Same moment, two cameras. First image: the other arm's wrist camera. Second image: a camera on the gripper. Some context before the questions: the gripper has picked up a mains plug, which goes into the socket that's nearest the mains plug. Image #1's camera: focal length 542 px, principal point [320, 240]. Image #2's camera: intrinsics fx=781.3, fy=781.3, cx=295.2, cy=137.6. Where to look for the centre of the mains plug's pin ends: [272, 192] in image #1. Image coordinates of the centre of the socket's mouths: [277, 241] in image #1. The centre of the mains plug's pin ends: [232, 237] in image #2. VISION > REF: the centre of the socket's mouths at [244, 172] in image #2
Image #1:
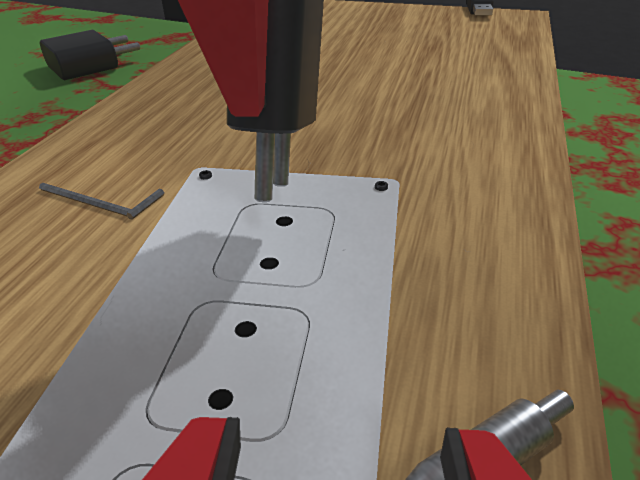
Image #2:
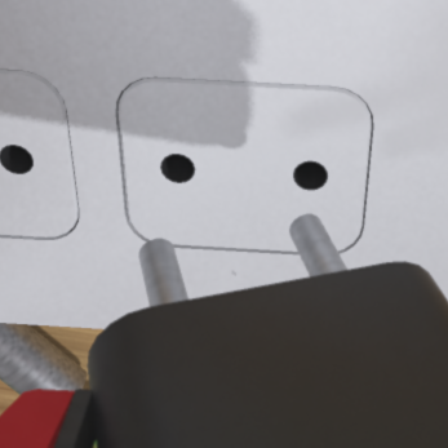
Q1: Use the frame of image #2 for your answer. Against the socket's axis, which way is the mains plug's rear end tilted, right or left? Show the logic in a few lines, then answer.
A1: Tip at [232, 237]
30 mm back along its center line: [307, 433]
If it were straight, that would be at [193, 434]
The difference has a component of 112.6 px right
At about 10.71 px/mm, that's 112.6 / 10.71 = 10.5 mm
Its rear end leans asin(10.5 / 30) = 20° that way, so its tip points left
So: Right

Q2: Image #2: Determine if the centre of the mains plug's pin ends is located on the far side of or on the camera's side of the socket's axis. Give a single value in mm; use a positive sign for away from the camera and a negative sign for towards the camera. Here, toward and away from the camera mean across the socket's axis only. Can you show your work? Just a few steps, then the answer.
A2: Image #2: tip at [232, 237], socket at [244, 172]
Image #1: tip at [272, 192], socket at [277, 241]
Let g be the gap along the axis, d the offset away from image #2's camera, and s the offset to the right in image #2
s ≈ 0.1 mm
In image #2 it looks 8.3 mm out along the axis: 0.54 g + 0.84 d = 8.3
In image #1 it looks 12.6 mm out along the axis: 0.8 g - 0.26 d + 0.55 s = 12.6
Solving: g = 15.6 mm, d = -0.2 mm
So: -0.2
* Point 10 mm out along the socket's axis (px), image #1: [274, 211]
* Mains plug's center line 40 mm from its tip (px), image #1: [279, 25]
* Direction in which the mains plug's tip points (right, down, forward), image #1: [-0.07, 0.95, 0.30]
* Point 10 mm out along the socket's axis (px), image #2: [235, 212]
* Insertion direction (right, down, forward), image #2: [0.05, -0.49, 0.87]
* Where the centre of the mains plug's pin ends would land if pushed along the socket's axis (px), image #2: [245, 171]
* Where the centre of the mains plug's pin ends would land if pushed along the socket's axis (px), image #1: [276, 240]
